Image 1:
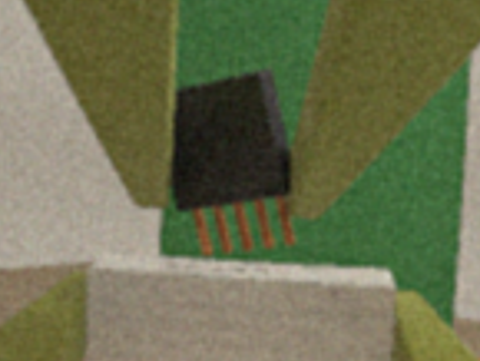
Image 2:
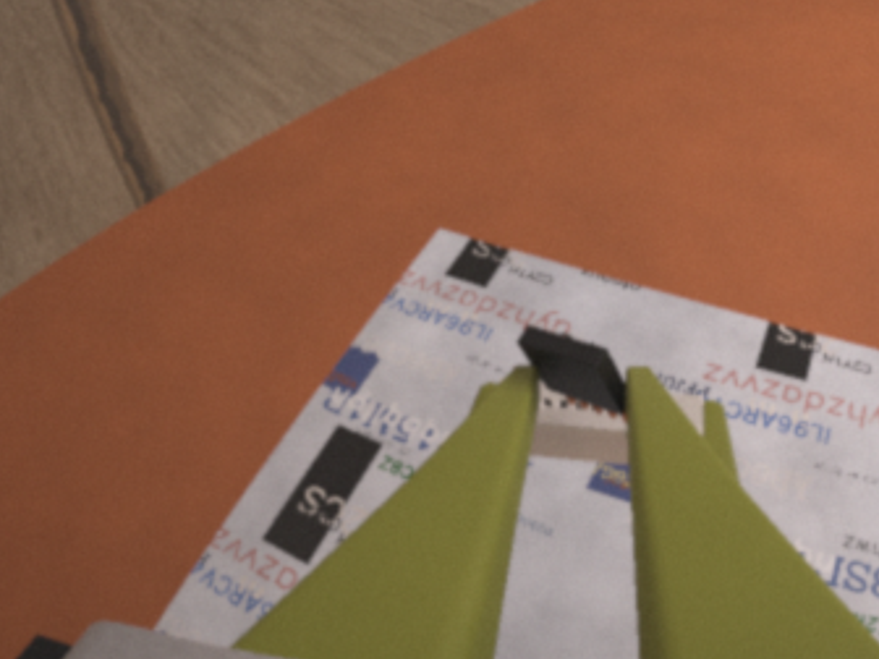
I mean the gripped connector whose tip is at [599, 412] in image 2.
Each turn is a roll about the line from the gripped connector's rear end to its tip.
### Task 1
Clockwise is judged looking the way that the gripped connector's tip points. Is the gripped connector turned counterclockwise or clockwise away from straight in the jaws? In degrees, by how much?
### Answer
29° clockwise
